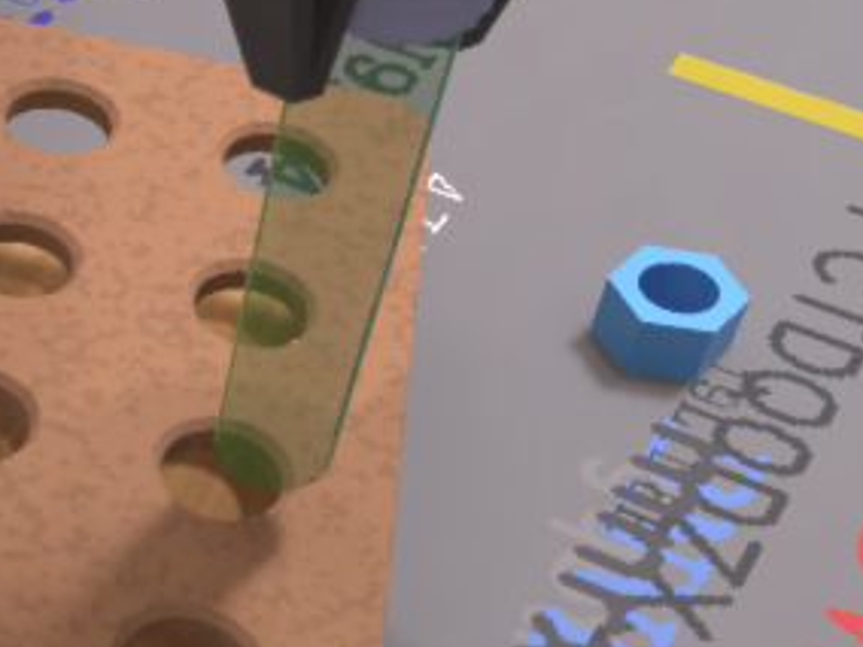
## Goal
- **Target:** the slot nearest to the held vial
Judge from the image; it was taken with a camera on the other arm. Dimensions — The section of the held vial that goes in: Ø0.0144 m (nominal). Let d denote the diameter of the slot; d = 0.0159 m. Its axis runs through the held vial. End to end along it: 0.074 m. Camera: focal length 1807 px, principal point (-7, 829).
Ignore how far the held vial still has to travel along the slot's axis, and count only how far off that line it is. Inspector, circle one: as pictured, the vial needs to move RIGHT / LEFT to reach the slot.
Left

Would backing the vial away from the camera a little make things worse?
No

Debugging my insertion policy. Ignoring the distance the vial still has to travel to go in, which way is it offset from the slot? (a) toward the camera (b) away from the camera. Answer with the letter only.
a

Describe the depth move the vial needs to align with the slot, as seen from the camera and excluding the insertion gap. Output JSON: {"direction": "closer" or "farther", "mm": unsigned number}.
{"direction": "farther", "mm": 3.5}

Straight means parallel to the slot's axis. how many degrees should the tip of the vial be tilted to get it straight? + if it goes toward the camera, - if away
+9°

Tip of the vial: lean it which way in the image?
Left
